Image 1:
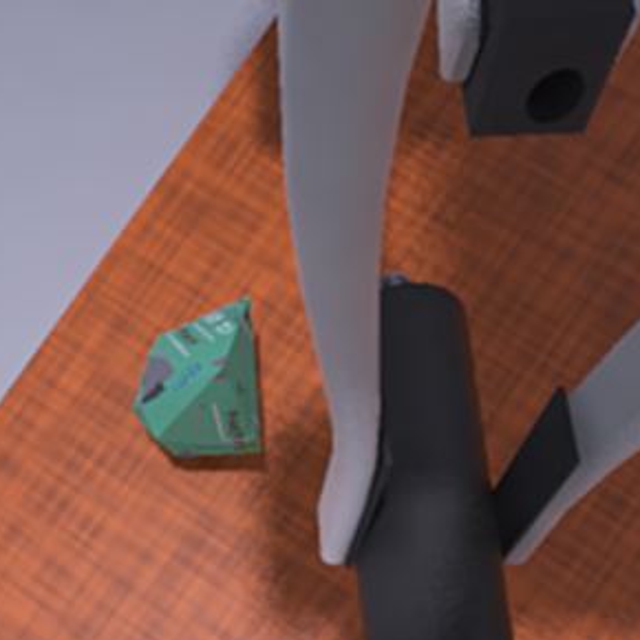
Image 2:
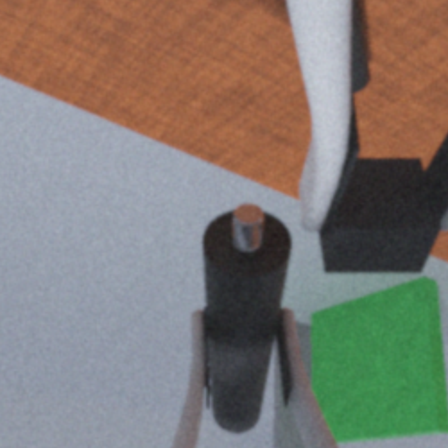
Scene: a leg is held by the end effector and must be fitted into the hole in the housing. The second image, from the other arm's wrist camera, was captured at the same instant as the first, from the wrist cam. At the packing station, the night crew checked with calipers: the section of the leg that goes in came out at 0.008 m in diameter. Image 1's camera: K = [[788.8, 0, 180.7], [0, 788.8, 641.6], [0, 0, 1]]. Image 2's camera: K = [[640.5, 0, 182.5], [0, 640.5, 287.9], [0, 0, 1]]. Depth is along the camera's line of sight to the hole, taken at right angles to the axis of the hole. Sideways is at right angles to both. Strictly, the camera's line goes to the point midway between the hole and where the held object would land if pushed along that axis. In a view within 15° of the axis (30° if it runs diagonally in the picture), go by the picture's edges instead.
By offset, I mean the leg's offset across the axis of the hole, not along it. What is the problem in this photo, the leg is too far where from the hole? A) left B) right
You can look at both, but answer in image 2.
A

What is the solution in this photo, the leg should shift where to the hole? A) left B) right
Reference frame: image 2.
B

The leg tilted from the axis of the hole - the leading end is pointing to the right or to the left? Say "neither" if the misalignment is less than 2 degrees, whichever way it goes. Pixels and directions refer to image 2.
neither

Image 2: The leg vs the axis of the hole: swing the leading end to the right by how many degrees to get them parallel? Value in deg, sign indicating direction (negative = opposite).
1

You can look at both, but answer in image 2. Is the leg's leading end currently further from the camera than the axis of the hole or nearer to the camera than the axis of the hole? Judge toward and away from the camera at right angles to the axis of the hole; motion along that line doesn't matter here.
further
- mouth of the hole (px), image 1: (554, 97)
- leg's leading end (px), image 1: (389, 288)
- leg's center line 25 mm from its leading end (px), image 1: (404, 397)
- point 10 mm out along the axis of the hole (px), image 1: (564, 139)
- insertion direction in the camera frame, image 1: [0.01, -0.93, 0.37]
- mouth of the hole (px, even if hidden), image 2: (368, 239)
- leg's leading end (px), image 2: (248, 213)
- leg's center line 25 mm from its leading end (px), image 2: (245, 272)
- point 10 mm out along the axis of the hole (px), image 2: (359, 268)
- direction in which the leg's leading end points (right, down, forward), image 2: [-0.04, -0.60, -0.80]
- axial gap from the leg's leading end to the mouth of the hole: 16.5 mm
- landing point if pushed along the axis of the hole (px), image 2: (253, 165)
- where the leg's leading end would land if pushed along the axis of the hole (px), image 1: (382, 223)

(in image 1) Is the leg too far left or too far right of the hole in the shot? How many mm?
Left, 31.2 mm

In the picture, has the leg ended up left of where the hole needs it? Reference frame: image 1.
Yes
